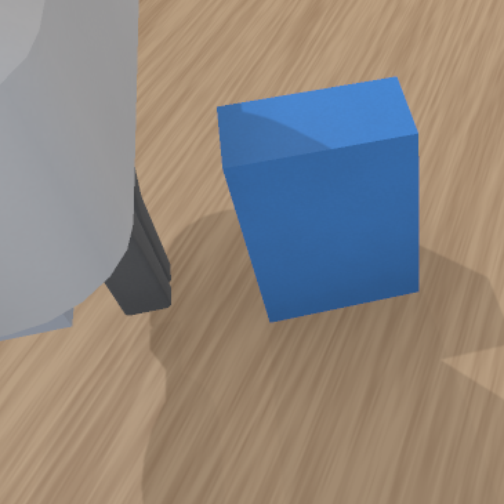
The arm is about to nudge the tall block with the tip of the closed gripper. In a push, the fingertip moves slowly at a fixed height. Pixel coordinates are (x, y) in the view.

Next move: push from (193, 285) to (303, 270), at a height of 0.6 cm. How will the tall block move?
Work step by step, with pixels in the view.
In the view, it goes mostly right.
The center of mass is at (328, 208). Projected to the push's height, it's at (337, 266).
The push's line passes through the center of mass.
Pushing right, through the center of mass, slides it with almost no turn.
Answer: It slides along with almost no turn.
